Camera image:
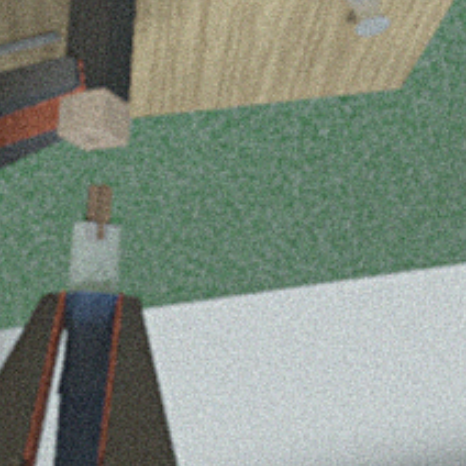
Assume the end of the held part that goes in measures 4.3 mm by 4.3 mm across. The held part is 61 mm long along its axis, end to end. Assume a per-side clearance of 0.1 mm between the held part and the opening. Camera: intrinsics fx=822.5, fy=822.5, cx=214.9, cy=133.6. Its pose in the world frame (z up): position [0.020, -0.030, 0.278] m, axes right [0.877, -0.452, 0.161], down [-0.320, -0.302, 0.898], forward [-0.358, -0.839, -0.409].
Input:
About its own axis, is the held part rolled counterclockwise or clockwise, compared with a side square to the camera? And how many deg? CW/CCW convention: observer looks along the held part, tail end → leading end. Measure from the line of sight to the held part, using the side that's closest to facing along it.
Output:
Hard to tell from this view: probably between 30 degrees clockwise and 15 degrees counterclockwise. A closer look or another angle would help.
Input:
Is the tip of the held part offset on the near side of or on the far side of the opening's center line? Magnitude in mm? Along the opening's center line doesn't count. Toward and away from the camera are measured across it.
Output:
Near side, 2.8 mm
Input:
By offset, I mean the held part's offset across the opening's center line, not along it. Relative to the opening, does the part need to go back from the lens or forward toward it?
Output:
Back from the lens, 2.8 mm.
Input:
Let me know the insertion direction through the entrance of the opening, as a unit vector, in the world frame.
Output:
[0.20, -0.01, -0.98]
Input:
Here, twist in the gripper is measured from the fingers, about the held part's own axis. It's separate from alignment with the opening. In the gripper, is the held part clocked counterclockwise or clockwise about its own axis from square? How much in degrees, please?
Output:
Hard to tell from this view: somewhere between 63 degrees clockwise and 18 degrees clockwise. I'd look again from closer, or from another side.
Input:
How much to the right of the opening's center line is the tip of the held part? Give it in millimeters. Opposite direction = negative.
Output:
2.0
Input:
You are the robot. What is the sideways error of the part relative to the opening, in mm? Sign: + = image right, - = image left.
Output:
+2.0 mm
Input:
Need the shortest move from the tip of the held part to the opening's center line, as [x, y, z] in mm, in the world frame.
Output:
[-3.2, -1.0, -0.7]
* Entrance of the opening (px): (93, 140)
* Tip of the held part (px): (100, 186)
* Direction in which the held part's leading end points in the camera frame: [0.02, -0.94, 0.33]
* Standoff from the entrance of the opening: 9.8 mm
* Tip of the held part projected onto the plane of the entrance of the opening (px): (104, 137)
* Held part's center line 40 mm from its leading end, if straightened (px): (84, 413)
